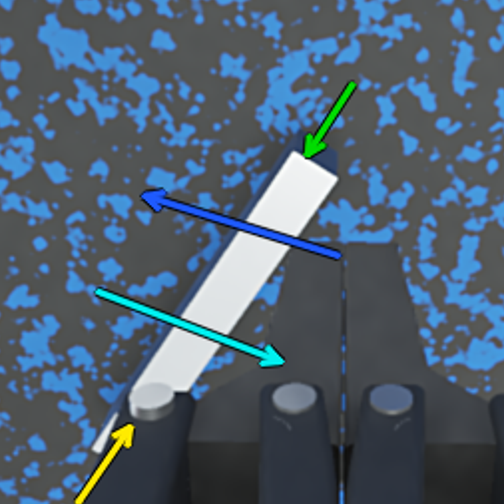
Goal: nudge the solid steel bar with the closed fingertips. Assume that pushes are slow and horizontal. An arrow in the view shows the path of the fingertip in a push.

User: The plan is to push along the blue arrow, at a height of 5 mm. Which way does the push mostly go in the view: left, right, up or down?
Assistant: left

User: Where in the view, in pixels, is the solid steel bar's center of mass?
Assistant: (212, 303)

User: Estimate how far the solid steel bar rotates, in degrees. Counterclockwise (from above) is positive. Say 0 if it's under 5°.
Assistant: 46
